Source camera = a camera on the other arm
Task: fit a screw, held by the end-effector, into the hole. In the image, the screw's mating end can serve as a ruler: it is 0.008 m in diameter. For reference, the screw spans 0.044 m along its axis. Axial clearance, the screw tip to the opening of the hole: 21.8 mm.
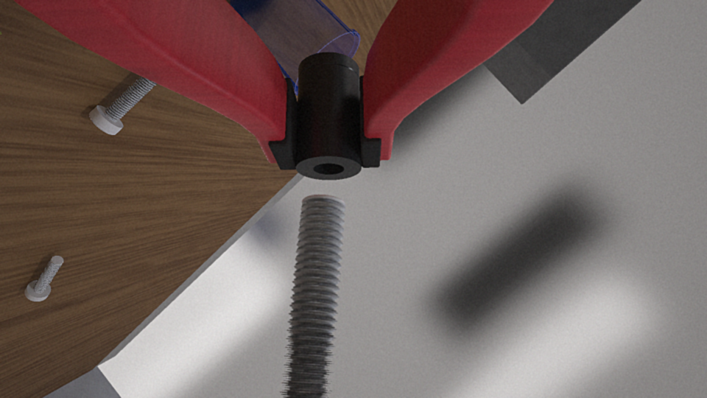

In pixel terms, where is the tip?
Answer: (323, 202)
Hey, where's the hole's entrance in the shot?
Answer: (328, 169)
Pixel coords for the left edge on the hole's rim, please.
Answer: (313, 169)
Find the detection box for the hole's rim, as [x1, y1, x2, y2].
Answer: [313, 163, 344, 174]
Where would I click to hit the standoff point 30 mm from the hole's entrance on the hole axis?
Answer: (328, 278)
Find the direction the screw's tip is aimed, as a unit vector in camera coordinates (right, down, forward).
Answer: [0.06, -0.93, 0.37]
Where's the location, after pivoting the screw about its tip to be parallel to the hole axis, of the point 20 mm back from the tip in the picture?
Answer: (323, 319)
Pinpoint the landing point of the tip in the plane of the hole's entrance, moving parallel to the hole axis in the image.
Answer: (324, 93)
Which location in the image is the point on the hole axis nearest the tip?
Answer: (328, 246)
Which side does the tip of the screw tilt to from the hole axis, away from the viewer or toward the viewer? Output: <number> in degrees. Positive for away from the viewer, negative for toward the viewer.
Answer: +4
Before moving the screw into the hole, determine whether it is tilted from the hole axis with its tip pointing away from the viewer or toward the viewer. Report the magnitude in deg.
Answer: 4° away
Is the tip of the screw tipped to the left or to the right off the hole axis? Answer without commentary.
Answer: right
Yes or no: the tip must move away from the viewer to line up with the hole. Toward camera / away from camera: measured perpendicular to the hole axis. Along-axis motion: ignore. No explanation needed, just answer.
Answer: yes
